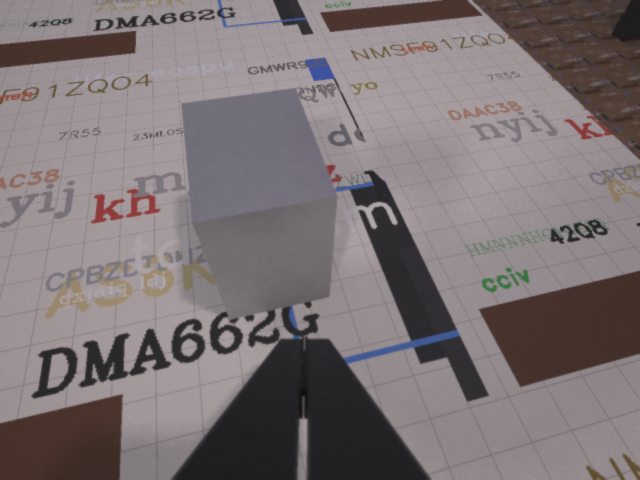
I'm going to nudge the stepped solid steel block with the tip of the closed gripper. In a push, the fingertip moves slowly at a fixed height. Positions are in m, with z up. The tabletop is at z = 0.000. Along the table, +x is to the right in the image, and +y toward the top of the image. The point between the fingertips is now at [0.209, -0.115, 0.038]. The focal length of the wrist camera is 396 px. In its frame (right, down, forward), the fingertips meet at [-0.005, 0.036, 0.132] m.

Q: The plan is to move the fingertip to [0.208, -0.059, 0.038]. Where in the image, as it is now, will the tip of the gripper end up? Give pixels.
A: [305, 218]

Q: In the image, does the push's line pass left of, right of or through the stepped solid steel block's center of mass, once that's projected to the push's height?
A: Right of it

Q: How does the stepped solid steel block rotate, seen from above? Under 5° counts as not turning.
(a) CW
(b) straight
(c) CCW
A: c

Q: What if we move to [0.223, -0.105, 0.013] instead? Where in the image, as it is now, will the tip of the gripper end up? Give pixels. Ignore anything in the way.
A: [340, 348]

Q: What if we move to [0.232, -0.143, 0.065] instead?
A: [398, 420]

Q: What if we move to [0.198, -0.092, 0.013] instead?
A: [281, 317]

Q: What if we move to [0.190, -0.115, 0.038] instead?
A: [248, 348]

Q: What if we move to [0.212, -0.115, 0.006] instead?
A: [313, 377]

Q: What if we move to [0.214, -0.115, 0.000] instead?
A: [318, 382]
